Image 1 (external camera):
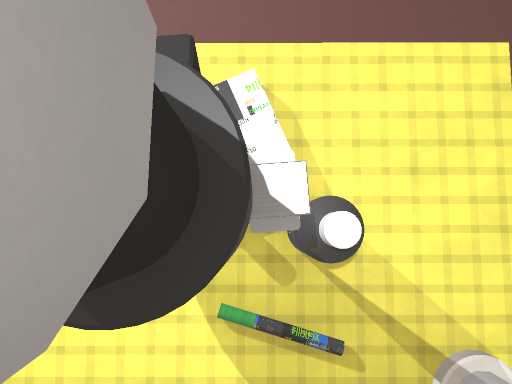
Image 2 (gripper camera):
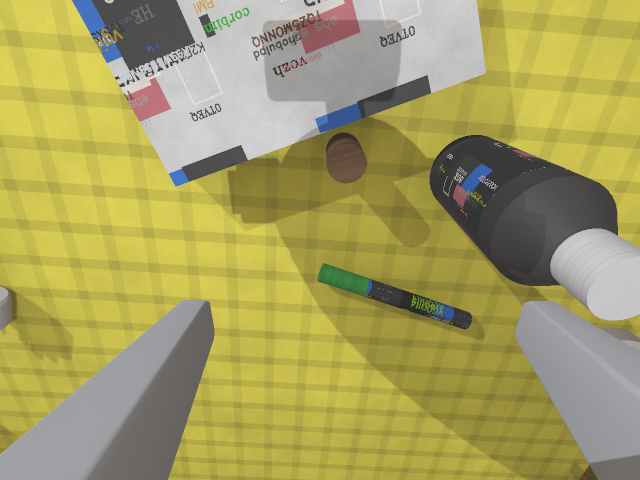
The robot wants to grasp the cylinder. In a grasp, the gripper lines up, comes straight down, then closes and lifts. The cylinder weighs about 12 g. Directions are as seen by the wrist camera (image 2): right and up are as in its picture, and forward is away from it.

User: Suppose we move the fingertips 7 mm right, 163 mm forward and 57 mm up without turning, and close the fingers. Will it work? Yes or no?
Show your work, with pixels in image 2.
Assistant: Open fingertips: [295, 182] and [395, 182]
Their height above the table: 24 mm
Way in: clear.
The fingers overlap it by 17 mm from their tips.
They meet a corner or a slope.
That's too steep for friction to hold.
Answer: No

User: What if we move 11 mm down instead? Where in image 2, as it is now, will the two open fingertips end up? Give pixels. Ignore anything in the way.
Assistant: [212, 363] and [519, 364]

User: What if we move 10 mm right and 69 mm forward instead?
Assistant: [286, 281] and [450, 281]
